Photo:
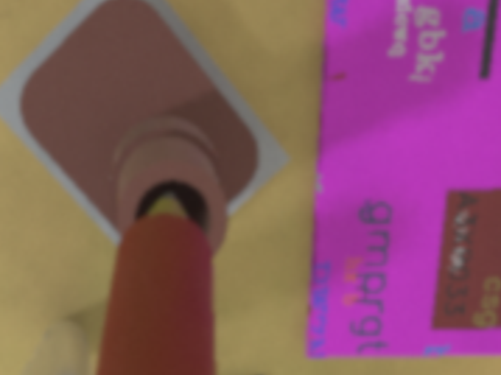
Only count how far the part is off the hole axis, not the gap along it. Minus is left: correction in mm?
1.6 mm
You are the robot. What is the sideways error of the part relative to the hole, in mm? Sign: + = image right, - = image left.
-1.6 mm
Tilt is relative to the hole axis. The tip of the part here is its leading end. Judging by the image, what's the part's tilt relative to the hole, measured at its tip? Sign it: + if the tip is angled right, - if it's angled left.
3°
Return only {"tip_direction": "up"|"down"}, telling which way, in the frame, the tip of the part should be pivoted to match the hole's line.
{"tip_direction": "down"}
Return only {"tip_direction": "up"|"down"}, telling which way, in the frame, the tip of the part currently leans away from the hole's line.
{"tip_direction": "up"}
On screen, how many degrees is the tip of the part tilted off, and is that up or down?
7°, up
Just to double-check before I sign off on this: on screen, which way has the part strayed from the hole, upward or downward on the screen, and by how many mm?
Upward, 9.6 mm
